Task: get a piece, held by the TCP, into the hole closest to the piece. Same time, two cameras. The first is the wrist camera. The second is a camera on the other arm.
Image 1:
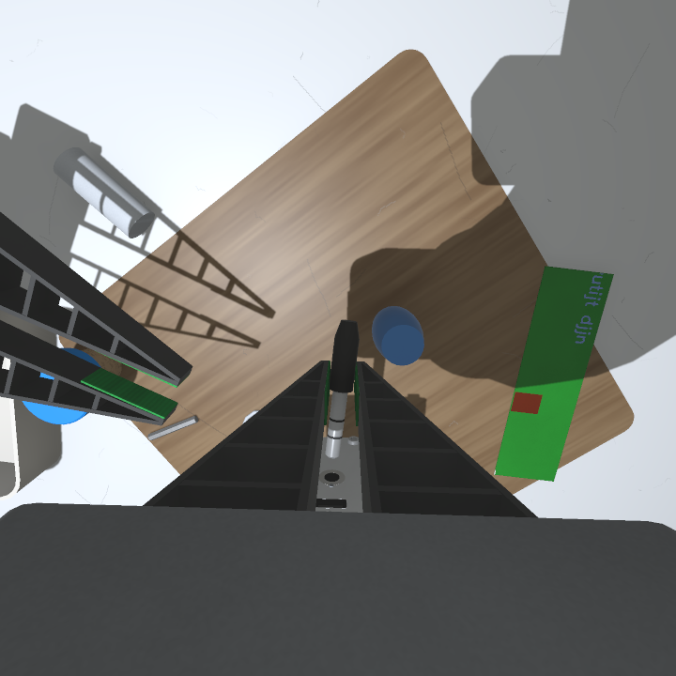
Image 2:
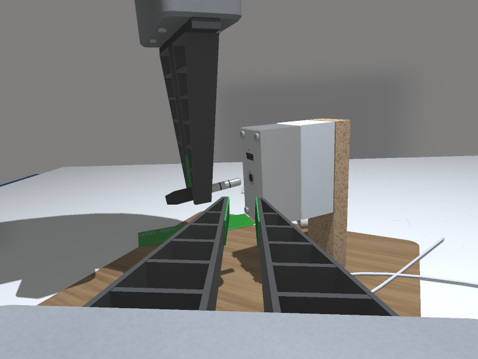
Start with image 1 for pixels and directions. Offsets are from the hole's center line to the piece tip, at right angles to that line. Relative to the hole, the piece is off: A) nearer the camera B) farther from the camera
B
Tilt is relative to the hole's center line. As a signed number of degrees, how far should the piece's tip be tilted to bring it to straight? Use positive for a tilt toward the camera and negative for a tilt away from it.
-6°
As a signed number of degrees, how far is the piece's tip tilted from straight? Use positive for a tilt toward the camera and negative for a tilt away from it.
+6°
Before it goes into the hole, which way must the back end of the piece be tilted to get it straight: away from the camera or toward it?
The back end must be tilted 6° toward the camera.
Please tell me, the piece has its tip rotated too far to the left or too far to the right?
Too far to the left.
